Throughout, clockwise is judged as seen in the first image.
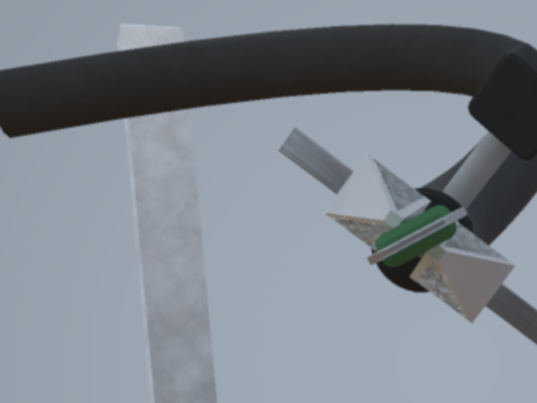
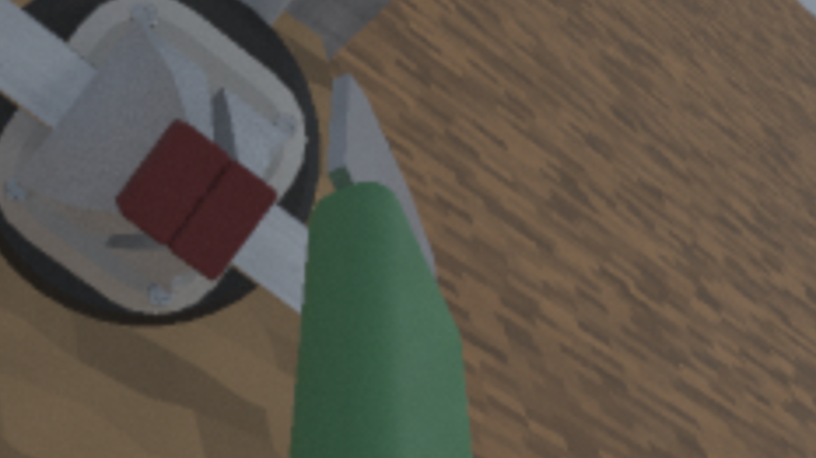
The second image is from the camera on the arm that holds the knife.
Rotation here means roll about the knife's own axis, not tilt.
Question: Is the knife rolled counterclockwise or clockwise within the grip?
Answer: clockwise
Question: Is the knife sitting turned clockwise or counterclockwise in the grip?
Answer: clockwise
